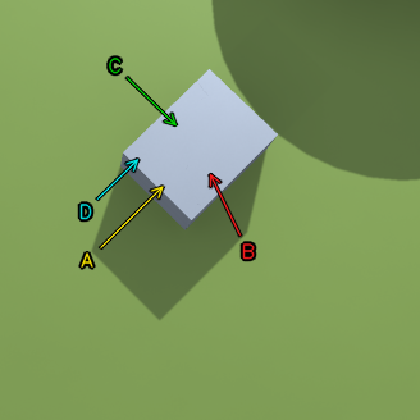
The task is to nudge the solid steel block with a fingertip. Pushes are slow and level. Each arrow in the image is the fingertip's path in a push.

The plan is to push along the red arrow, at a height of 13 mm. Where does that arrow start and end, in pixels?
From (240, 235) to (210, 175)

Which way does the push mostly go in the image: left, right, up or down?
up

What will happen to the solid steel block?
It slides along with almost no turn.
